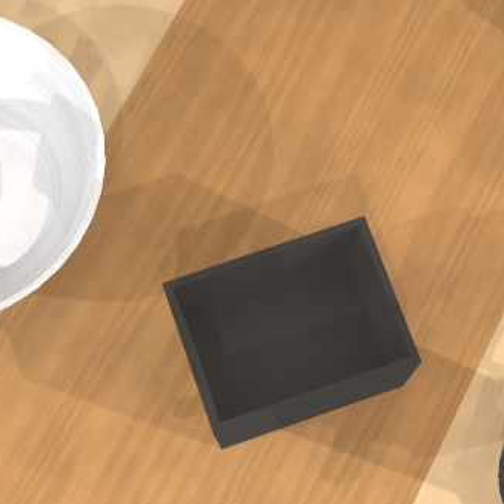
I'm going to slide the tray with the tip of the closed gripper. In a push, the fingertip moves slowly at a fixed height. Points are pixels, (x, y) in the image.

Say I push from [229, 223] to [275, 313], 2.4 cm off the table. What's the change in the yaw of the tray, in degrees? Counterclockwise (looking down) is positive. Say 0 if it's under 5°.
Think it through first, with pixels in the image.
In the image, it goes mostly down.
The center of mass is at [289, 340].
The push's line passes through the center of mass.
Pushing down, through the center of mass, slides it with almost no turn.
Answer: 0
